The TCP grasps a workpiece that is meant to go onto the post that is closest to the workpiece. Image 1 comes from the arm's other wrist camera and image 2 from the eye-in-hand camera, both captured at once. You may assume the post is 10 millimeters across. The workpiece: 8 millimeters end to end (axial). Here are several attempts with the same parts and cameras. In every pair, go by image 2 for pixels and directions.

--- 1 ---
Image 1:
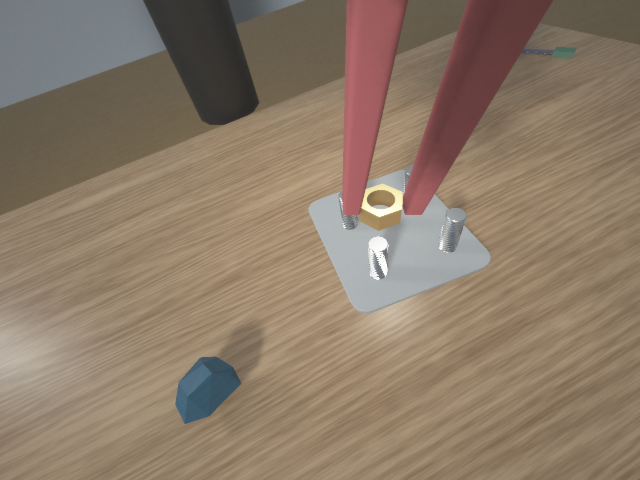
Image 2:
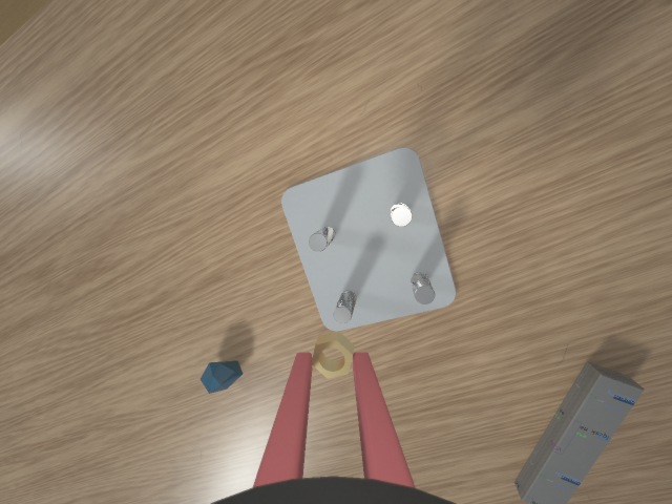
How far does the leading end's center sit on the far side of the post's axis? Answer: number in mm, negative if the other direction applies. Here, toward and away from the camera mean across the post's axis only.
4.7
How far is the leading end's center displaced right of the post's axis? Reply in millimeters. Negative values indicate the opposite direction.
1.7
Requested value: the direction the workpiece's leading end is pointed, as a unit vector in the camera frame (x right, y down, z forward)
[0.15, -0.21, 0.96]
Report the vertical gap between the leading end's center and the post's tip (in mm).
26.2

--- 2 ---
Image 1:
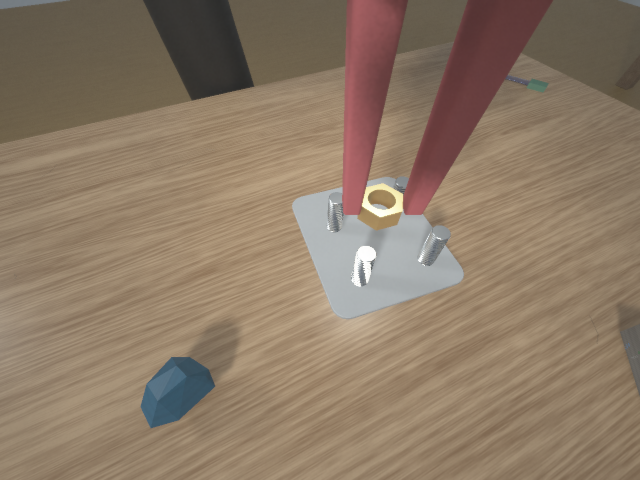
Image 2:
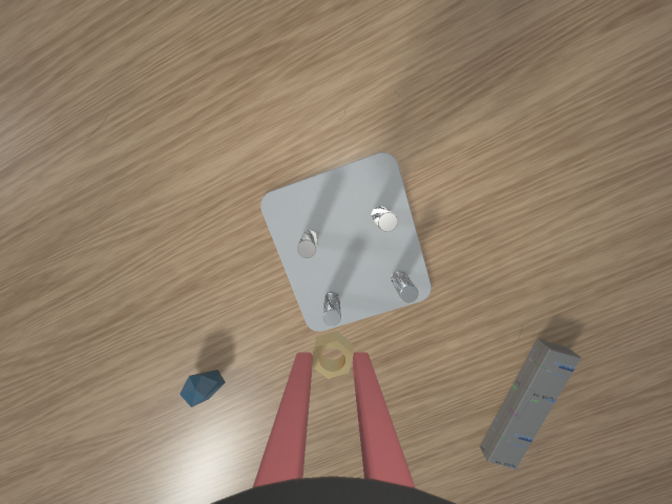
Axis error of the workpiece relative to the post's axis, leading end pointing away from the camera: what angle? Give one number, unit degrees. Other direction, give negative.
0
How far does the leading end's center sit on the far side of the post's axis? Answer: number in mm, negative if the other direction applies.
0.0
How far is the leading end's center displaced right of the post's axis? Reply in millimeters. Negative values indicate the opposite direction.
0.0
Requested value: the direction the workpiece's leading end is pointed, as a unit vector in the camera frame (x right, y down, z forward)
[0.01, -0.26, 0.97]
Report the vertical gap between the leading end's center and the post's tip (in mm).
29.4

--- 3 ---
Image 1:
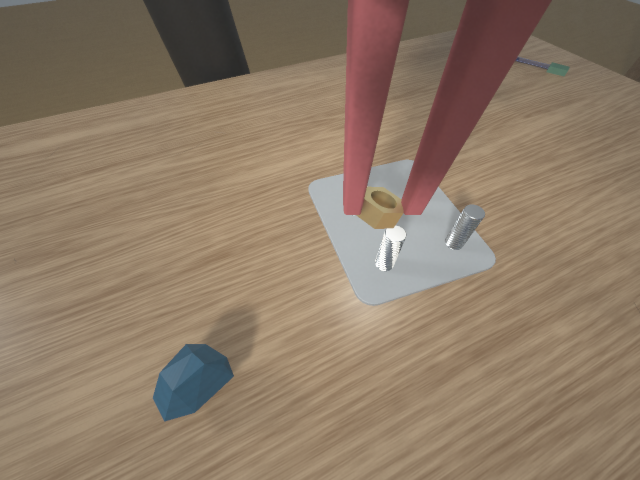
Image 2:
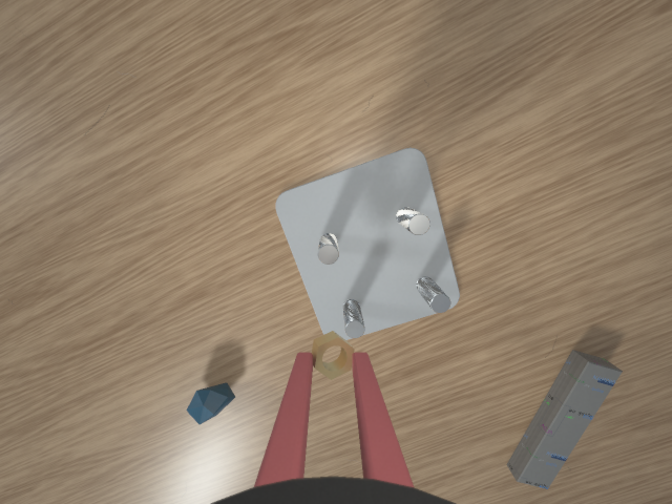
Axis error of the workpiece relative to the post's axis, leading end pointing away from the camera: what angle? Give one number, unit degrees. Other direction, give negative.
9
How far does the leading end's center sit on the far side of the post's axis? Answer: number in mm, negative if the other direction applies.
1.3
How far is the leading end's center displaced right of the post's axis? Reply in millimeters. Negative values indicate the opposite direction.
-12.6
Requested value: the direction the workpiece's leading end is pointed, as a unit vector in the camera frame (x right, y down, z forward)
[-0.27, -0.09, 0.96]
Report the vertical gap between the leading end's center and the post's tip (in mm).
14.6

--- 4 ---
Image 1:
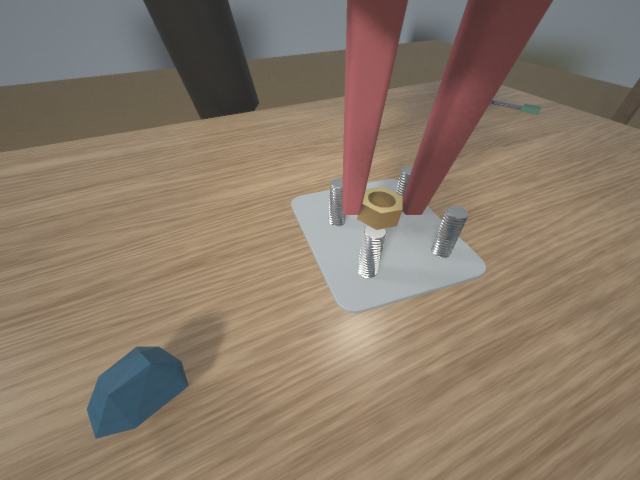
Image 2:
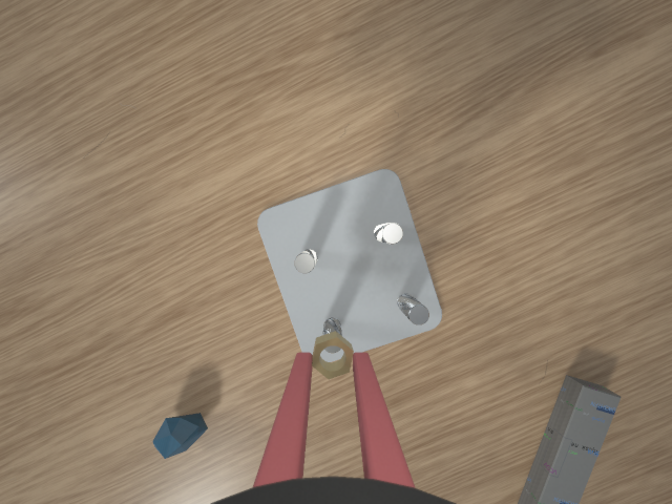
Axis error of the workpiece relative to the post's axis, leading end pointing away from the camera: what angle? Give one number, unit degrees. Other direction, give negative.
0
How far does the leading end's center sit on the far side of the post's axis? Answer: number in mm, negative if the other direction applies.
0.2
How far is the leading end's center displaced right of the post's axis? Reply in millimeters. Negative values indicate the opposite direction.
-0.4
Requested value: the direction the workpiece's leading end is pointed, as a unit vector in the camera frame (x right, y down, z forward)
[-0.04, -0.08, 1.00]
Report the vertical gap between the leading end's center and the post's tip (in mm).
8.2
